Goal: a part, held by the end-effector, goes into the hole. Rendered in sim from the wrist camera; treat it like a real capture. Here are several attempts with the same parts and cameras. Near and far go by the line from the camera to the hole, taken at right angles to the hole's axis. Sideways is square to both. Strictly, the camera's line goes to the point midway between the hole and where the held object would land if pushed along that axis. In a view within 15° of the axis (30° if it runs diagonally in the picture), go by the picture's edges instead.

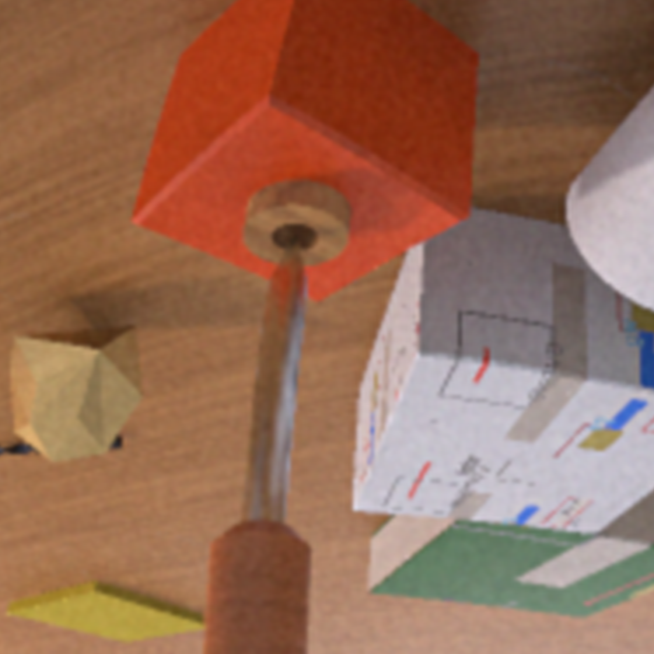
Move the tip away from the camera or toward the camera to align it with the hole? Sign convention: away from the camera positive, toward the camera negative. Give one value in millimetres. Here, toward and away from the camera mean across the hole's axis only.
0
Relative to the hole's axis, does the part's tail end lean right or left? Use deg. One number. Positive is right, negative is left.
0.0
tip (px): (294, 238)
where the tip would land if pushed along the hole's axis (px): (295, 237)
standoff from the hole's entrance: 0 mm

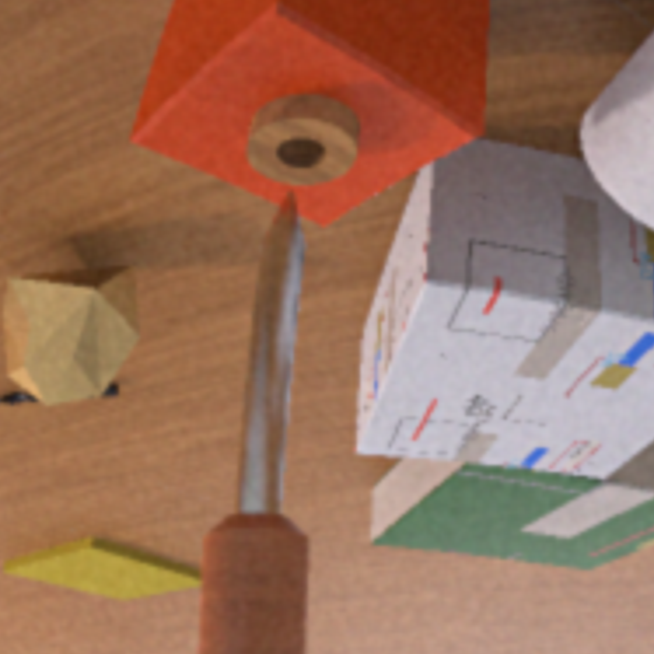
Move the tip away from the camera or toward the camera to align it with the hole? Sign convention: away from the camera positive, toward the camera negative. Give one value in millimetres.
1
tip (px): (290, 192)
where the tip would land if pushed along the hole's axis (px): (298, 146)
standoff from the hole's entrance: 7 mm

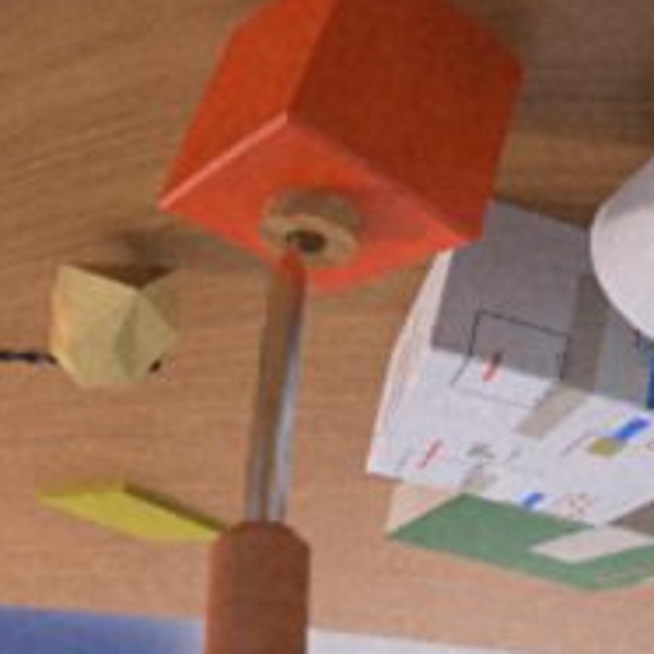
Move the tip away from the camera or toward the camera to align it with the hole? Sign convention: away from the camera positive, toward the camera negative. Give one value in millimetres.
3
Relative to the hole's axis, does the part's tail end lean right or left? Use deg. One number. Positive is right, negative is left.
7.2
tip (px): (294, 238)
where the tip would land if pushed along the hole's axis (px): (298, 227)
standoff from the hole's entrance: 2 mm

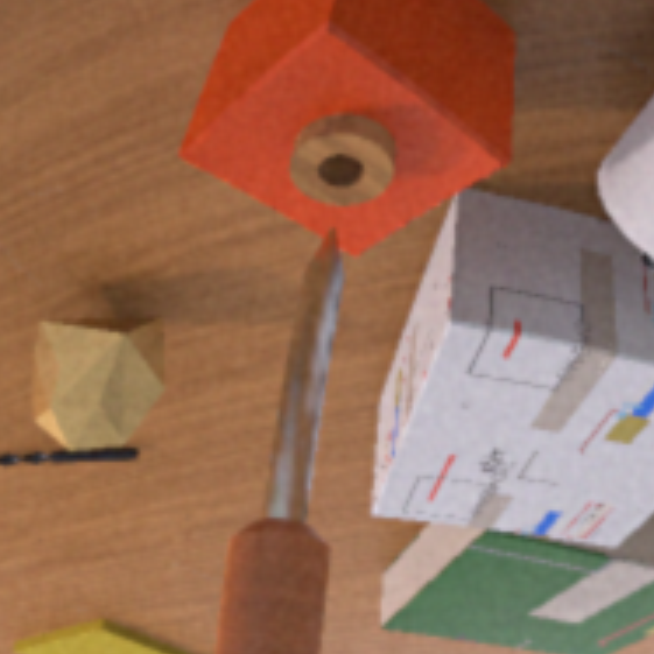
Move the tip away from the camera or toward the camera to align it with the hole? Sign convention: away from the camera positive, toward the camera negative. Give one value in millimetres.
-1
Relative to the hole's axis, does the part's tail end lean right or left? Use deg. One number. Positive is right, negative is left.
-1.7
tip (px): (333, 229)
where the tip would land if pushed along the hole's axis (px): (342, 177)
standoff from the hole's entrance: 9 mm

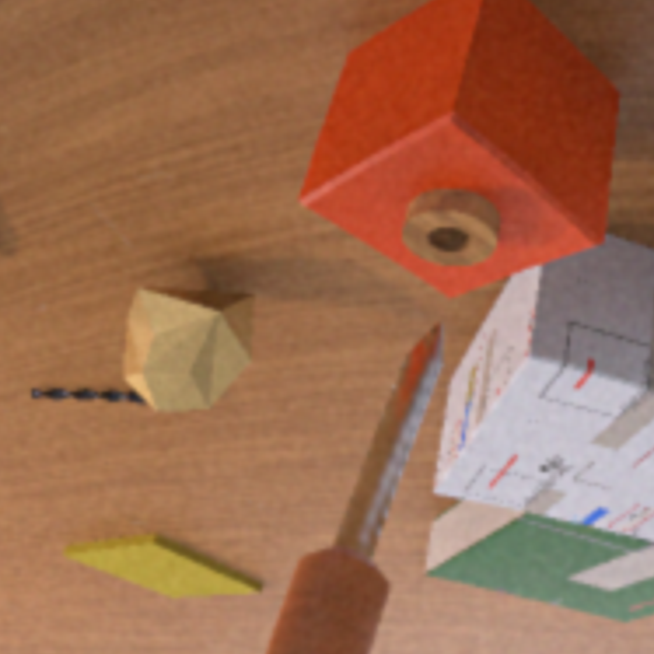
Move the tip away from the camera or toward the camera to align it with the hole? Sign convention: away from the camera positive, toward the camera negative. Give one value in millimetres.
-4
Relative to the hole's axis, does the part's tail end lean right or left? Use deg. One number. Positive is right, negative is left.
-8.5
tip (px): (439, 324)
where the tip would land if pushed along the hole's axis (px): (452, 257)
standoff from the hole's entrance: 12 mm

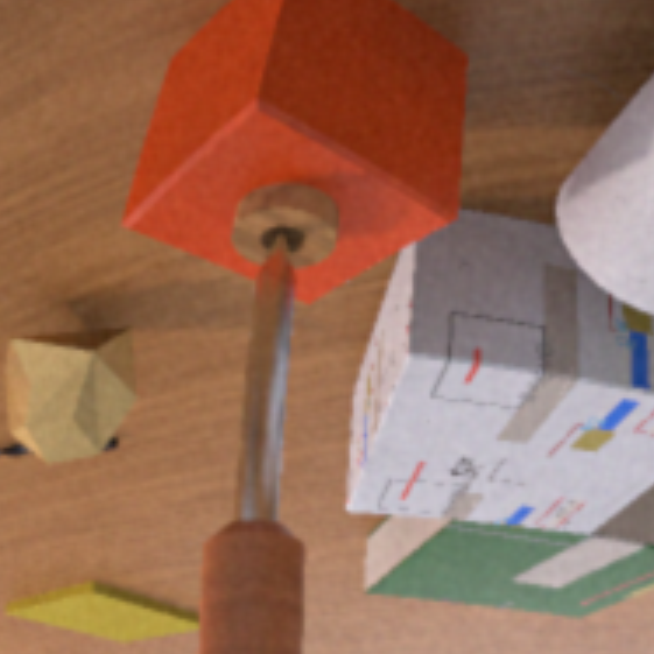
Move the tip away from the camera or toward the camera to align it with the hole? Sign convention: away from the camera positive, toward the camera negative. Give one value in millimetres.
2
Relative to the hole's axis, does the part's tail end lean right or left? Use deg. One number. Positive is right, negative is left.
1.3
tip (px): (281, 233)
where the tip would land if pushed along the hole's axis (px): (282, 232)
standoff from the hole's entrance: 0 mm

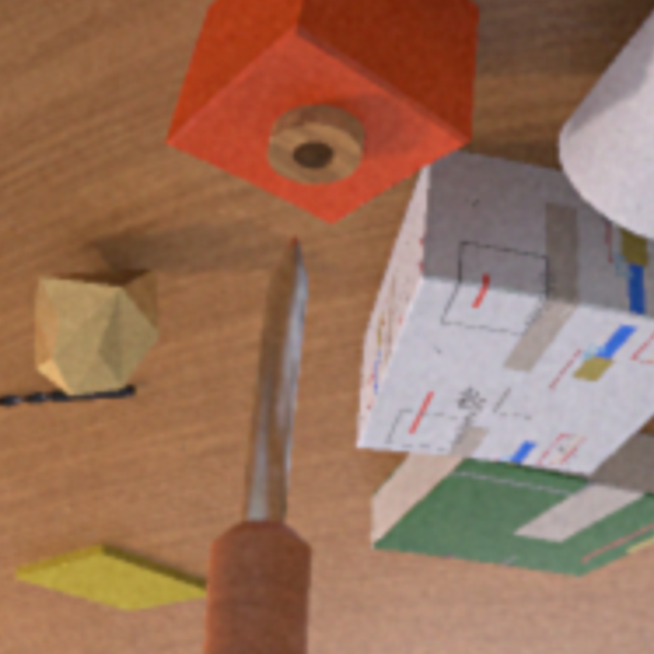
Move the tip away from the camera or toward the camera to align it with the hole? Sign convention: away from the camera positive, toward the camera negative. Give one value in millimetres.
5
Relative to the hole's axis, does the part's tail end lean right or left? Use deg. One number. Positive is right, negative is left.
0.0
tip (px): (294, 238)
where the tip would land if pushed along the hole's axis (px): (312, 131)
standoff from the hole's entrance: 19 mm

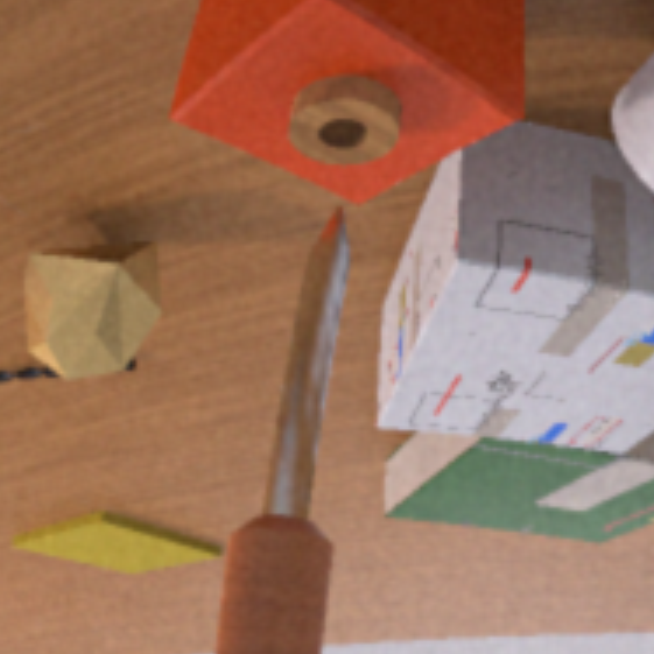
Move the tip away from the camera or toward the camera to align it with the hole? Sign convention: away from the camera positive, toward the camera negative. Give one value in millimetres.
-2
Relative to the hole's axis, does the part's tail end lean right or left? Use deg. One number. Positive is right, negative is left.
-5.0
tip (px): (340, 208)
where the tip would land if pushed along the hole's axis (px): (347, 144)
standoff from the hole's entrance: 10 mm
